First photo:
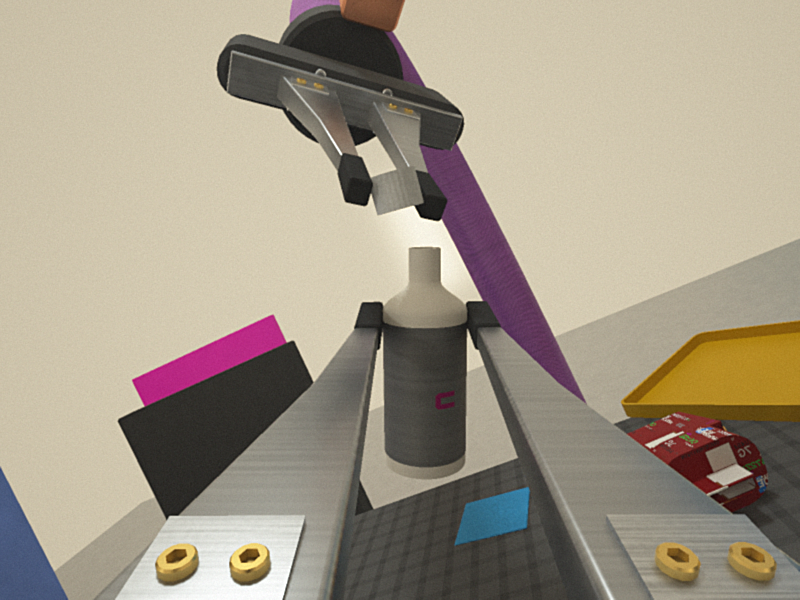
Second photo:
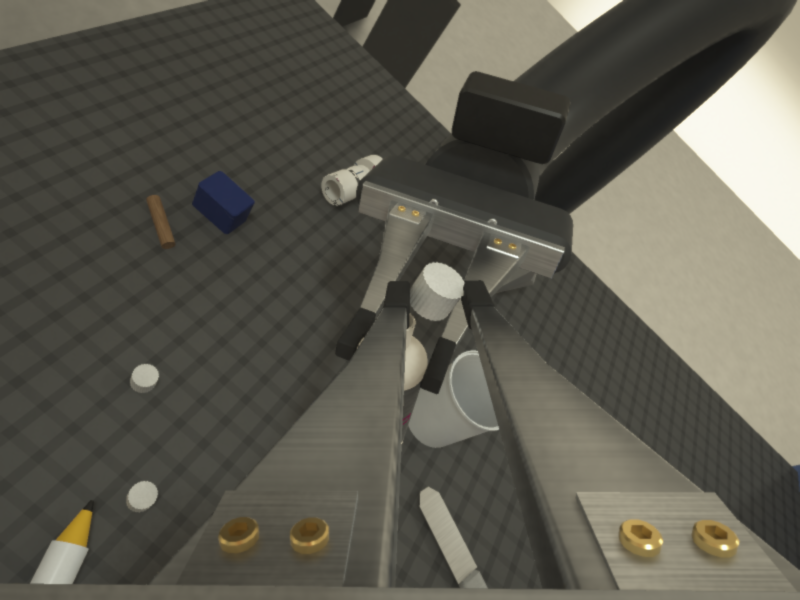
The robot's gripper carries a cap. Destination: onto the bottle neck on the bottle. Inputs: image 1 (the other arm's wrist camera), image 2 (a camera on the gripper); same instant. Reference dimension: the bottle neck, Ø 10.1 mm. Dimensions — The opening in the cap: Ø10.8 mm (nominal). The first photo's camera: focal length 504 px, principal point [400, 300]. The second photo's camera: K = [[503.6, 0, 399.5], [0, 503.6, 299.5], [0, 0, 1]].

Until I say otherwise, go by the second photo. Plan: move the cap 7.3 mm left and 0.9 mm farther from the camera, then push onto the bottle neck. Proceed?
No. Tilt the cap's tail end 15° left, pivoting on its leading end. Then make that move, and slide it straight on.
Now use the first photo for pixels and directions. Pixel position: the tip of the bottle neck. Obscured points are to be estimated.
[424, 247]
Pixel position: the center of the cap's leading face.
[400, 209]
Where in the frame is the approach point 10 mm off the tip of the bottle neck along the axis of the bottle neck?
[424, 214]
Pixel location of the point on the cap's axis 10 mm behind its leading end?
[391, 177]
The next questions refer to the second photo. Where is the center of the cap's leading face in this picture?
[428, 302]
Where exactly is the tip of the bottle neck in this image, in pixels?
[401, 319]
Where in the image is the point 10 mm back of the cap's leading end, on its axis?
[442, 282]
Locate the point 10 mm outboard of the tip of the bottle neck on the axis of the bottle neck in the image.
[406, 298]
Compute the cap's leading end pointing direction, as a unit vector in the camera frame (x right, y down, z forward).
[-0.40, 0.62, 0.68]
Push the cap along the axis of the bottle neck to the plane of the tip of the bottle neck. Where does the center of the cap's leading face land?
[421, 327]
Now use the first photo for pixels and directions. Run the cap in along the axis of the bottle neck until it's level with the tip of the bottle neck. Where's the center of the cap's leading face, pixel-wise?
[400, 247]
